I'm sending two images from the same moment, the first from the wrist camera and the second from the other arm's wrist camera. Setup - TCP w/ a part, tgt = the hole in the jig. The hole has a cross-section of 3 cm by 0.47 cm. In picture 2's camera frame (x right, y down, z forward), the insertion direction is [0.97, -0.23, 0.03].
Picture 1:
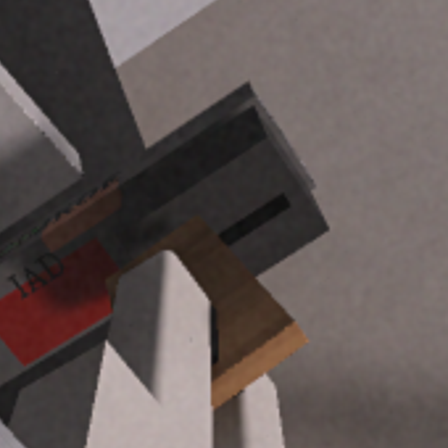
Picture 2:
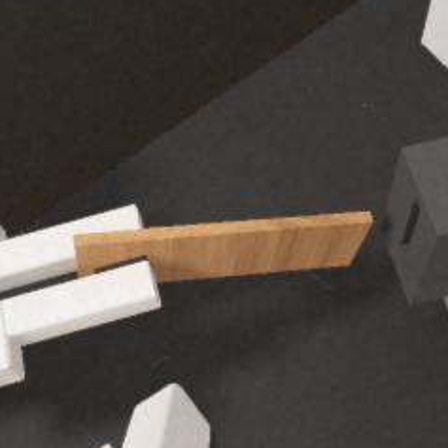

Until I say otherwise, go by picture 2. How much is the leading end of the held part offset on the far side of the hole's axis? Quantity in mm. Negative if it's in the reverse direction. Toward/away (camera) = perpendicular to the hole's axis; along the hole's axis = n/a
23.1
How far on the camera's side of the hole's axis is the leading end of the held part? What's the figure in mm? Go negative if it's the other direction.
-23.1
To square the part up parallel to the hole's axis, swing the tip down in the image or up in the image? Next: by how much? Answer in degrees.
8° up
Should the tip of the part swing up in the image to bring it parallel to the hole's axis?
Yes
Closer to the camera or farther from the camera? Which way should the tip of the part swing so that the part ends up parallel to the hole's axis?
Closer
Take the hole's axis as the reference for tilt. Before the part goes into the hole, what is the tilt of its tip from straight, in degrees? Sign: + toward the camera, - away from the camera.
-8°
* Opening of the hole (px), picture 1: [241, 229]
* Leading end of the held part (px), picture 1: [156, 253]
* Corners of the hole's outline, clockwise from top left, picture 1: [190, 251], [282, 192], [291, 205], [200, 264]
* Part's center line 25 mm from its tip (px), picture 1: [167, 276]
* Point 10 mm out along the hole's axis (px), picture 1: [244, 242]
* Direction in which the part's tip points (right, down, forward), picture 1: [-0.15, -0.05, 0.99]
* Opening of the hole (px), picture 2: [409, 229]
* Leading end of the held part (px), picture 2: [359, 239]
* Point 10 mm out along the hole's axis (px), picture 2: [379, 236]
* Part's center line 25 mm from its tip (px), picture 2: [291, 245]
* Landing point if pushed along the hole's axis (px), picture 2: [390, 232]
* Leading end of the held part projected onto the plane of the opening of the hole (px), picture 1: [156, 238]
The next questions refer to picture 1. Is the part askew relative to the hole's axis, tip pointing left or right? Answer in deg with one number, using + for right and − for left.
-8
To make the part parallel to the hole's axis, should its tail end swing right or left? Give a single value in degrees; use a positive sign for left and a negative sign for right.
8
